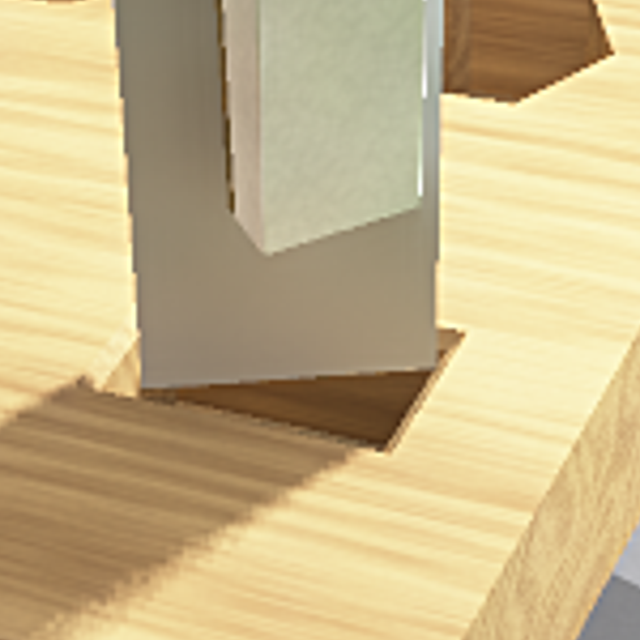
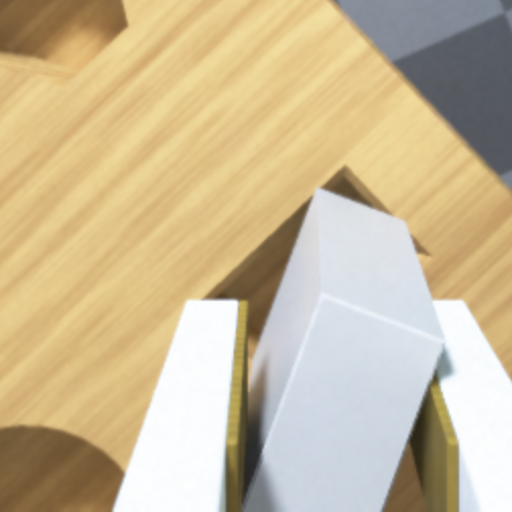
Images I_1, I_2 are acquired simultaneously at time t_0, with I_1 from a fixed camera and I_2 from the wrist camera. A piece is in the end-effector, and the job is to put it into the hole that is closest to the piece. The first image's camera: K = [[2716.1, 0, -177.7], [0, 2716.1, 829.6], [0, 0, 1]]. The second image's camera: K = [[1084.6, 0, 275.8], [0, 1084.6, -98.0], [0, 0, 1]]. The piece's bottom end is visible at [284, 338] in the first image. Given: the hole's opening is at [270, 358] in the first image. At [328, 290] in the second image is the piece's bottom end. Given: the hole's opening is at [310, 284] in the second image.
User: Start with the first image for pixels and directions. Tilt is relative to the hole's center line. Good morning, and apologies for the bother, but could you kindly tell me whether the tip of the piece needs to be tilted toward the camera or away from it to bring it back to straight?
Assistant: Away
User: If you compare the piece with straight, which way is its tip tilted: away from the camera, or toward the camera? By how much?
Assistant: Toward the camera, 2 degrees
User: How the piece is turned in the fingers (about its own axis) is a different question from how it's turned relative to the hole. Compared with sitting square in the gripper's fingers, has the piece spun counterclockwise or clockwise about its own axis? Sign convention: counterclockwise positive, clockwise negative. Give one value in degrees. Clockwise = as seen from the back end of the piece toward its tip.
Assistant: -21
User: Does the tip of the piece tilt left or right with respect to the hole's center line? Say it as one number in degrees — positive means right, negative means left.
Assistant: -1
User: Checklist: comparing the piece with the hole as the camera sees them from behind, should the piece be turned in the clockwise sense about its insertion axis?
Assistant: Yes
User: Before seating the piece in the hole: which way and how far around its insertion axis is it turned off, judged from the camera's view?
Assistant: counterclockwise 26°
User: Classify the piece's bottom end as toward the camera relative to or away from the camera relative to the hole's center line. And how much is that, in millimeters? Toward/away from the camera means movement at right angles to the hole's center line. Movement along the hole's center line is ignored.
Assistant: 1.7 mm toward
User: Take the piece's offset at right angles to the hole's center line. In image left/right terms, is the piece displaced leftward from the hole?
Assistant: No
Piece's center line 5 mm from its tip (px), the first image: [283, 283]
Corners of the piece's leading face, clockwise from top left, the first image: [140, 307], [423, 285], [436, 370], [142, 392]
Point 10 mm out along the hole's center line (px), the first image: [264, 252]
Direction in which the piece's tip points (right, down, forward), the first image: [0.14, 0.70, 0.70]
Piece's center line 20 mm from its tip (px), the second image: [332, 355]
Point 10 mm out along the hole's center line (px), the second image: [313, 315]
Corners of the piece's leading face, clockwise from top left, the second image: [316, 186], [404, 220], [340, 394], [252, 359]
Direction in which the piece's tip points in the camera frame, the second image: [0.03, 0.03, 1.00]
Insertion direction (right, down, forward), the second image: [0.00, 0.00, 1.00]
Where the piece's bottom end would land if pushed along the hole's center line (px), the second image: [327, 280]
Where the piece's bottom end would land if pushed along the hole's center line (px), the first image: [286, 371]
